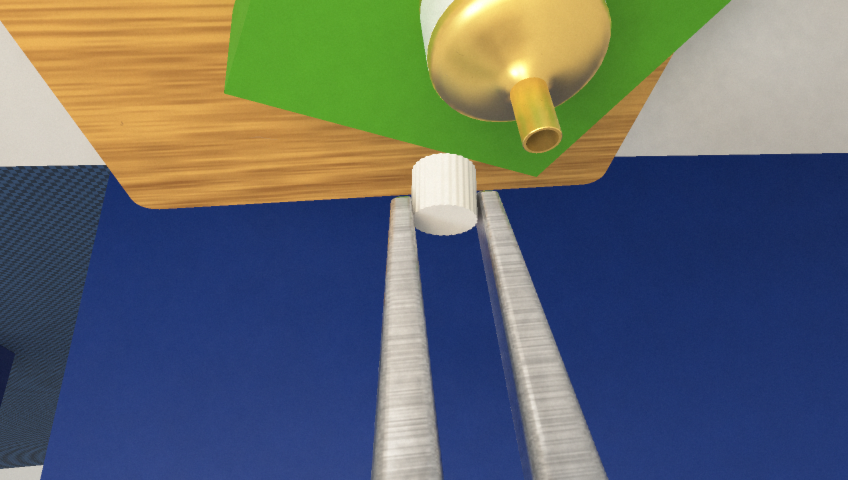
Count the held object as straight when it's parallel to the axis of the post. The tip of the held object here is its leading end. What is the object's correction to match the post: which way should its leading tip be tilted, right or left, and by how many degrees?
Left, 8 degrees

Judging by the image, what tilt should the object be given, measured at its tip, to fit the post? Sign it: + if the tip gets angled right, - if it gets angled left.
-8°

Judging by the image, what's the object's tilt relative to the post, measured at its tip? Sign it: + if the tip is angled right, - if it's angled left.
8°

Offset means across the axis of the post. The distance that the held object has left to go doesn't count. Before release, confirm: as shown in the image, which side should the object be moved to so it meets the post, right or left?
Right

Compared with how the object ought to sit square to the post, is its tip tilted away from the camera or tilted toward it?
Toward it

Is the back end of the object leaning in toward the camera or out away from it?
away

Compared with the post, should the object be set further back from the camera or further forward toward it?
Further back
